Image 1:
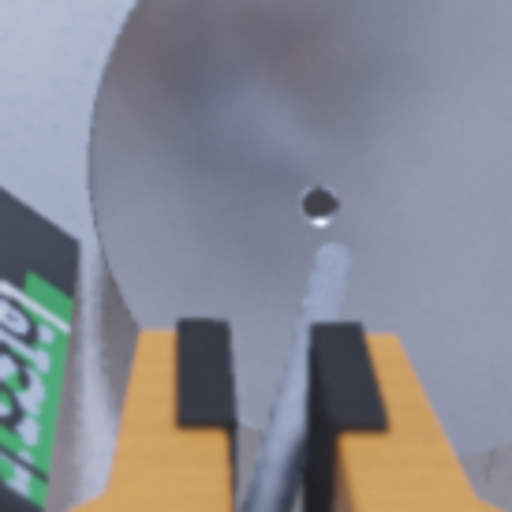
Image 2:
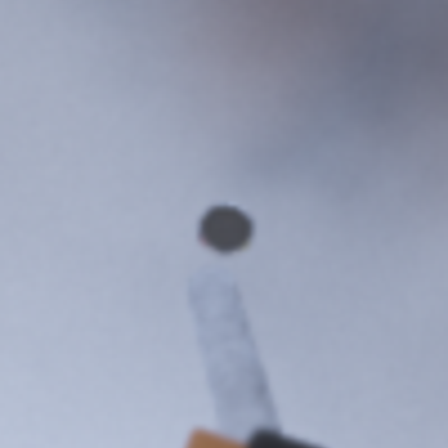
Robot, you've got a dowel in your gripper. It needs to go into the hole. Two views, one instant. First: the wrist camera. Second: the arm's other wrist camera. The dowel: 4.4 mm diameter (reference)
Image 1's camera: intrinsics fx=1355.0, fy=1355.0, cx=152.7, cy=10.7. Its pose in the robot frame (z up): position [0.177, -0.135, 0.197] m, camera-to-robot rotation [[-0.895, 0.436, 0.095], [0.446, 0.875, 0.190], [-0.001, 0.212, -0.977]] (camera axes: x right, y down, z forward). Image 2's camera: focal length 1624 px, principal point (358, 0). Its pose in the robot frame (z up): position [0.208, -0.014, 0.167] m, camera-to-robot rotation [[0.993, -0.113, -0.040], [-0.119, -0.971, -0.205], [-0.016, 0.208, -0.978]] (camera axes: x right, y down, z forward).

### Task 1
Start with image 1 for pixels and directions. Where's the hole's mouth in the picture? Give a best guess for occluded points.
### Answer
(319, 205)
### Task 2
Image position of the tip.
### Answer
(334, 257)
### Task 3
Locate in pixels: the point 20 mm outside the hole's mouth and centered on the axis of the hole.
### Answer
(338, 262)
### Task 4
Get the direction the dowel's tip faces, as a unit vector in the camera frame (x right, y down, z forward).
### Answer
[0.23, -0.22, 0.95]
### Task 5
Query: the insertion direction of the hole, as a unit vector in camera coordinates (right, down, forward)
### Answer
[0.00, -0.21, 0.98]
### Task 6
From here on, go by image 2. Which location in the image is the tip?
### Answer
(210, 285)
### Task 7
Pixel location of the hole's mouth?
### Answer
(225, 230)
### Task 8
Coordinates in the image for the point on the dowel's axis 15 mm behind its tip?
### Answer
(234, 370)
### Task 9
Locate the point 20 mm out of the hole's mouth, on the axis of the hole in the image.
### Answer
(202, 313)
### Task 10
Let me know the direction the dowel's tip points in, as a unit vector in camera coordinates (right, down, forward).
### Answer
[-0.21, -0.27, 0.94]
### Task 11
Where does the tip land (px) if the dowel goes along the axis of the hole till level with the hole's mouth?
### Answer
(228, 221)
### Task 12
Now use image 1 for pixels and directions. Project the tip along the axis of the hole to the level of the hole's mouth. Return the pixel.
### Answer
(319, 211)
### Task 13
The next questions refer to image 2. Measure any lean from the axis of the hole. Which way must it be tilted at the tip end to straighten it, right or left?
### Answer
right
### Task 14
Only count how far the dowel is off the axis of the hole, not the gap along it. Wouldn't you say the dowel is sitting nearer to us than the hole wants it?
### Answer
Yes
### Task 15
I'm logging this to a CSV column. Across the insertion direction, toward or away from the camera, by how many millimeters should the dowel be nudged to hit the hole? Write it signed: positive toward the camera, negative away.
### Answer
-1
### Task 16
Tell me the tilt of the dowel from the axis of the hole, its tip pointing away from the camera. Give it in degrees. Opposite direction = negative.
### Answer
0
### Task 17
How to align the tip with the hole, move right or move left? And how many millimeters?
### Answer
0 mm
